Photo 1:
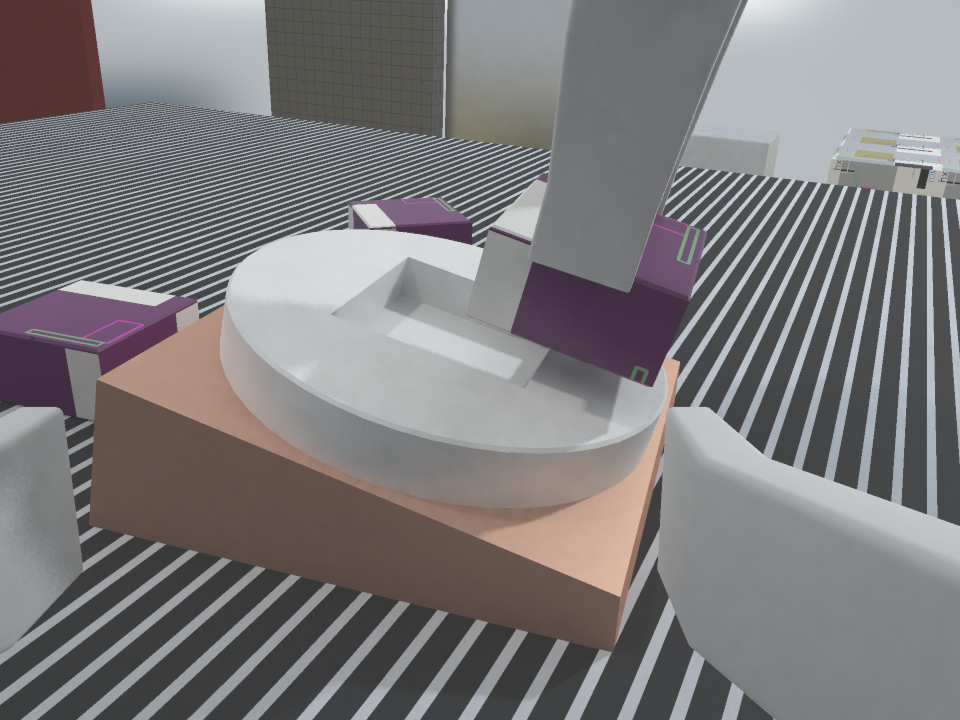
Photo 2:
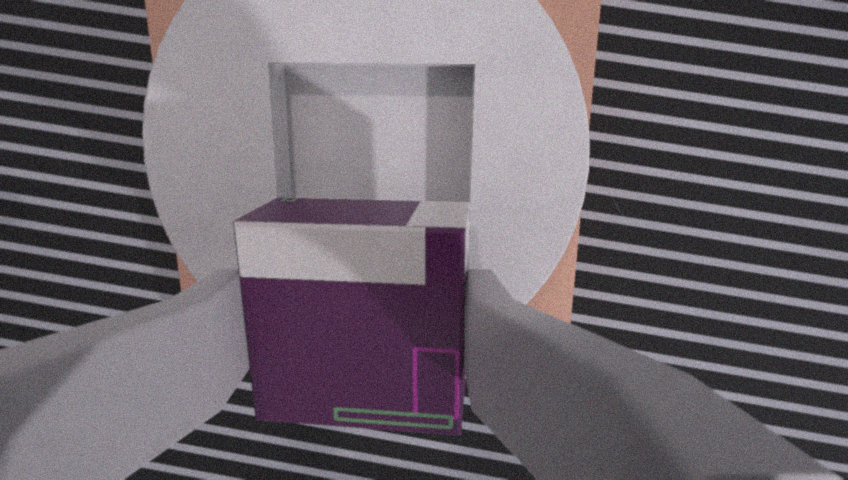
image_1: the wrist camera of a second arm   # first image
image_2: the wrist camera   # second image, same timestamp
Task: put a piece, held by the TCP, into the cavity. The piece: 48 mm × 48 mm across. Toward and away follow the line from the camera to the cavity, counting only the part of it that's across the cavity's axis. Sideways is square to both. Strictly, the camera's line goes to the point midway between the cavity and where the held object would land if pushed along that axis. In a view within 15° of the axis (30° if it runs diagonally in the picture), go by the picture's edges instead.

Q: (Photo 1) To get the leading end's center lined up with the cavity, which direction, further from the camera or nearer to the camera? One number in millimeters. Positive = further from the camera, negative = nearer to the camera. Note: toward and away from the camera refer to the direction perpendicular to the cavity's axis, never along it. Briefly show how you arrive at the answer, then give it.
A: Leading end at [577, 313], cavity at [459, 315]
Gap along the axis ≈ 11.4 mm
Pushed straight in, it lands at [564, 350]
Its miss has a component of 4.2 px nearer to the camera
Scale that way ≈ 1.55 px/mm
Offset = 4.2 / 1.55 = 2.7 mm
=> 2.7
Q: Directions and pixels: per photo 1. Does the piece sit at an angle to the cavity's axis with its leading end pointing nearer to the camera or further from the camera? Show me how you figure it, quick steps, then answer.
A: Leading end at [577, 313]
10 mm back along its center line: [589, 280]
If it were straight, that would be at [588, 279]
The difference has a component of 0.9 px nearer to the camera
At about 1.36 px/mm, that's 0.9 / 1.36 = 0.7 mm
Its rear end leans asin(0.7 / 10) = 4° that way, so its leading end points further from the camera
=> Further
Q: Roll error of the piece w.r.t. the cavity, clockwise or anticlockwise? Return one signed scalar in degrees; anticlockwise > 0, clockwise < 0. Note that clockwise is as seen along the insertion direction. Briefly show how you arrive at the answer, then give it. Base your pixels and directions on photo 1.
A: Across its leading end, its midline runs from [496, 282] to [661, 345]
Matched to the cavity, that would run from [496, 282] to [660, 345]
So it's rolled about 1° anticlockwise
=> 1
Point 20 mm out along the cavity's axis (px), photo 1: [477, 247]
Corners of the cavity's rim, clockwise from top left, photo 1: [330, 314], [408, 256], [570, 315], [525, 388]
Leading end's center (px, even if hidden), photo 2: [375, 289]
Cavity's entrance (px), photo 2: [372, 167]
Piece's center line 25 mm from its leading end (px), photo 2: [350, 334]
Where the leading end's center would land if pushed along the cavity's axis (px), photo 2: [380, 275]
